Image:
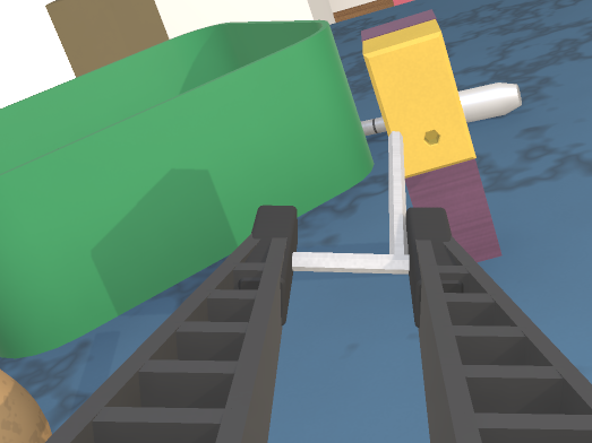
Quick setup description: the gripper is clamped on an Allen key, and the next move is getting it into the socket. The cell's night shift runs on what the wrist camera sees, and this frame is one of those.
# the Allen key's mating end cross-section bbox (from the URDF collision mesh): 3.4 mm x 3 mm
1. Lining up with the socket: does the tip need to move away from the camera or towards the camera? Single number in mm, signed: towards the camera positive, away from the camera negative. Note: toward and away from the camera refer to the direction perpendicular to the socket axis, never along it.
-5.2

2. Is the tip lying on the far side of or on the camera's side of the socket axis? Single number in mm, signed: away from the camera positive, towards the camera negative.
-5.2

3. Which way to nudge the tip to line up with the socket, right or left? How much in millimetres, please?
Right, 8.5 mm

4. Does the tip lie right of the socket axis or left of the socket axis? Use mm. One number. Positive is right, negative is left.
-8.5

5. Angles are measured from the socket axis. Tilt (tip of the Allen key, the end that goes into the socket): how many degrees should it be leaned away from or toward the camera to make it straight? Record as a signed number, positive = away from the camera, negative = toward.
6°

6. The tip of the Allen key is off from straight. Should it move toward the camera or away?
away

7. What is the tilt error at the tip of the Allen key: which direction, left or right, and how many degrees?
Right, 3°

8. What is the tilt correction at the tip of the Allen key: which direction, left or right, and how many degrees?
Left, 3°

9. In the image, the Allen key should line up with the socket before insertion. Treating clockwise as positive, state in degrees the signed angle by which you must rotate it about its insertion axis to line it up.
-18°

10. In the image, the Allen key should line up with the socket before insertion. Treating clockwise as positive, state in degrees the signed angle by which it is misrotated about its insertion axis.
+18°
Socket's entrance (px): [431, 138]
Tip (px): [395, 136]
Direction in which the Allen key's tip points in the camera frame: [0.05, -0.44, 0.89]
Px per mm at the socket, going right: 4.1
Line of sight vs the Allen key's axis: 25 deg
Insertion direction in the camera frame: [0.02, -0.34, 0.94]

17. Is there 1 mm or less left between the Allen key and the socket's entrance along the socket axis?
No
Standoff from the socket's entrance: 8.8 mm
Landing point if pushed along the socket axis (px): [394, 125]
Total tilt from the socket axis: 7 deg
